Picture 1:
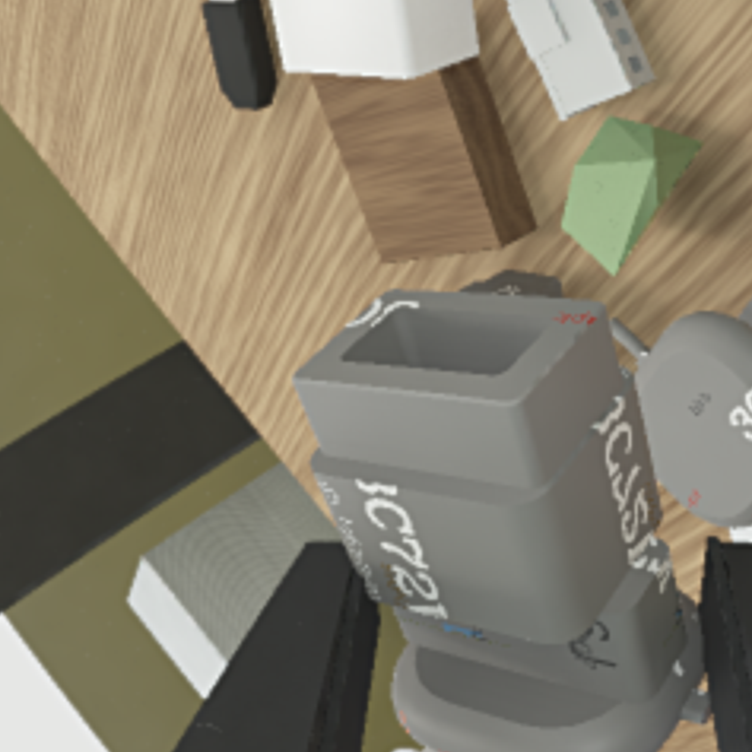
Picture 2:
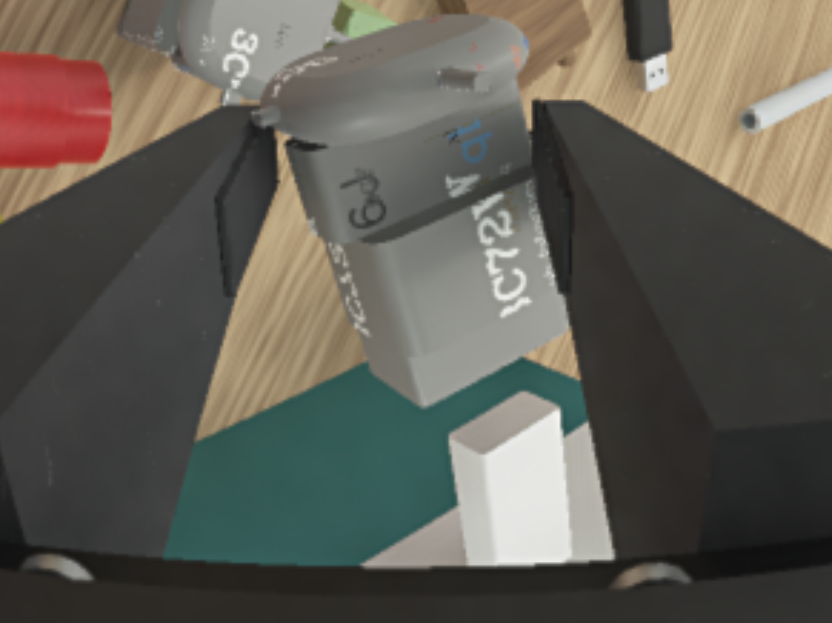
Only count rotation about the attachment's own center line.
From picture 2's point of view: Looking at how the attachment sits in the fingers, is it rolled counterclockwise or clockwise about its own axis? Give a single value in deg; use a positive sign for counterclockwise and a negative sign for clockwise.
30
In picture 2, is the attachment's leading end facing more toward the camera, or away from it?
away
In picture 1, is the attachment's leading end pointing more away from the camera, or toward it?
toward
